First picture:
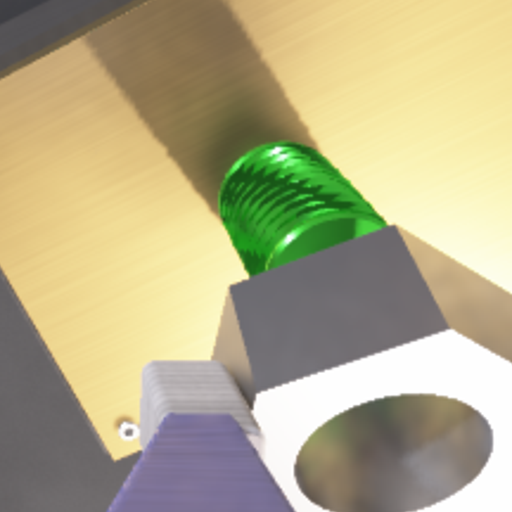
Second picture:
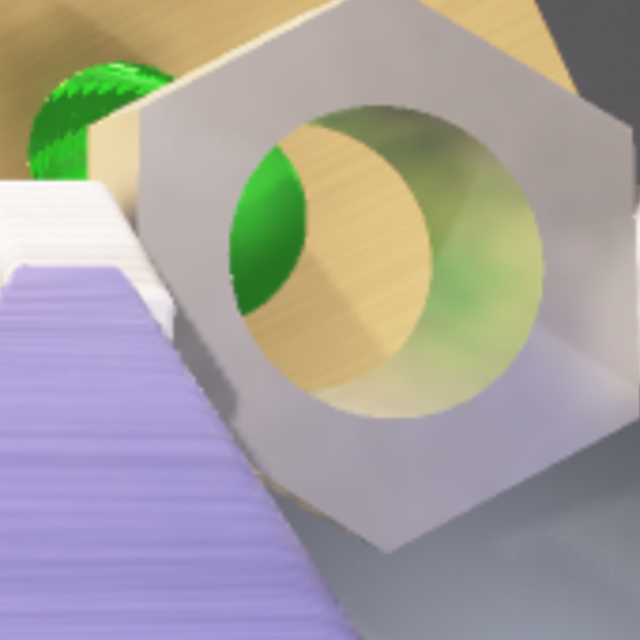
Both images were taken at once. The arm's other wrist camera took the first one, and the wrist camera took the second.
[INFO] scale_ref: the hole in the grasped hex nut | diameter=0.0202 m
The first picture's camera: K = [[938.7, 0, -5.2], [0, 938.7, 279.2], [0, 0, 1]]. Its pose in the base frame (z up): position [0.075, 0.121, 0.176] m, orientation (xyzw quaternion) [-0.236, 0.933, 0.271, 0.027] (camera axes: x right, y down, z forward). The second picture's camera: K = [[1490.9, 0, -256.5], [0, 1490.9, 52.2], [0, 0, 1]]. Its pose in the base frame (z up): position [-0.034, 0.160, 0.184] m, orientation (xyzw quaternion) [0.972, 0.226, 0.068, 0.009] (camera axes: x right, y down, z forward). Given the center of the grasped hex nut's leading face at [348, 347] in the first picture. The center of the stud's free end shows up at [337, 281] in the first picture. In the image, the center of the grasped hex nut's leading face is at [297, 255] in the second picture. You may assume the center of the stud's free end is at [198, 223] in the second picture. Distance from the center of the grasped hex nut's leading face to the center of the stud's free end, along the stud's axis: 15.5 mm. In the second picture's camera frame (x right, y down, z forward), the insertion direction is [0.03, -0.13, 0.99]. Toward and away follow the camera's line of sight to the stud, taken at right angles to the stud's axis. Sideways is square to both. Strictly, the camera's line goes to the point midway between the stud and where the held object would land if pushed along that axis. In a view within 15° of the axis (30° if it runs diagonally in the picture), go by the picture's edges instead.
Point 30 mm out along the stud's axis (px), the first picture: [426, 404]
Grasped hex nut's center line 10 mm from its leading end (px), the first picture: [372, 409]
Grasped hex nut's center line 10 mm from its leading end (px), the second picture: [345, 258]
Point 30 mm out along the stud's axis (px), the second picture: [320, 333]
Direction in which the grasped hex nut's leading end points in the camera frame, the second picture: [0.03, 0.12, 0.99]
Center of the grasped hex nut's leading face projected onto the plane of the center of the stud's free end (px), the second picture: [236, 208]
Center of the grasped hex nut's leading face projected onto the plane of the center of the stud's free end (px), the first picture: [311, 290]
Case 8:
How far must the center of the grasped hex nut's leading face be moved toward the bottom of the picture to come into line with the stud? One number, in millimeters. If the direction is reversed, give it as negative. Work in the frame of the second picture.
1.4
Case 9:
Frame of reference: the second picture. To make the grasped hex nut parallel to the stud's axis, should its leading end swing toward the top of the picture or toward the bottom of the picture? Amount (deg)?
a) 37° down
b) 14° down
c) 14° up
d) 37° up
c
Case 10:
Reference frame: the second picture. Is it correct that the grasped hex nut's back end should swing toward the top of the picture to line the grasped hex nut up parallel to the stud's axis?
No
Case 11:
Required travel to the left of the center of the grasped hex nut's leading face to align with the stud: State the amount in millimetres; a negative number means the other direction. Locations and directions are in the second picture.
3.3
